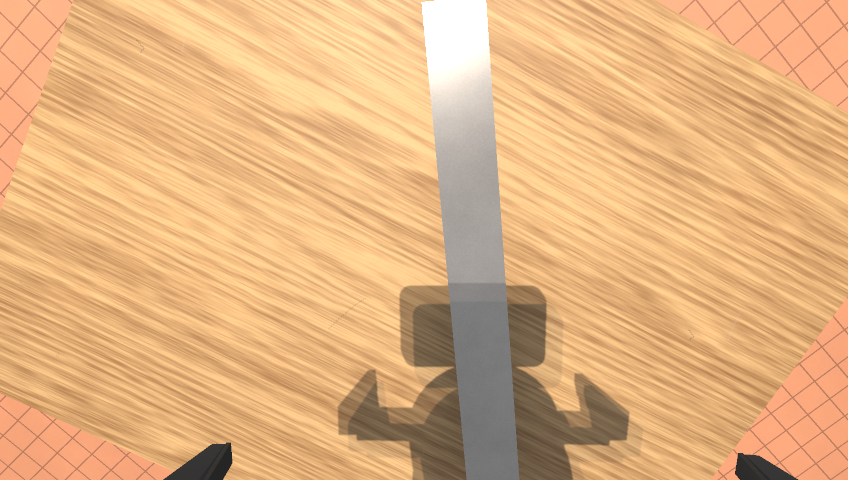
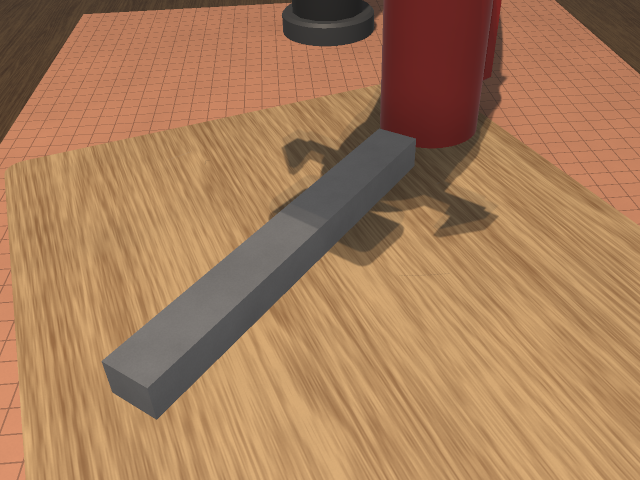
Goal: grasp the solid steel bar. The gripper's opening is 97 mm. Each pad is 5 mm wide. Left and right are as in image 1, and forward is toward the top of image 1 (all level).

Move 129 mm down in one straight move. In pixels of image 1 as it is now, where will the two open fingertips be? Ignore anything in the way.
(341, 267) and (572, 271)

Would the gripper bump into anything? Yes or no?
No

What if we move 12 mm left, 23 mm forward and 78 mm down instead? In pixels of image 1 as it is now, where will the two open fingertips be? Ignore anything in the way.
(275, 244) and (576, 248)

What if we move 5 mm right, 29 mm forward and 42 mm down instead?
(300, 251) and (681, 257)

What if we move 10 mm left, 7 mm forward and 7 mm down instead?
(193, 399) and (672, 408)

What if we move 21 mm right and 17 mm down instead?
(352, 406) and (789, 415)
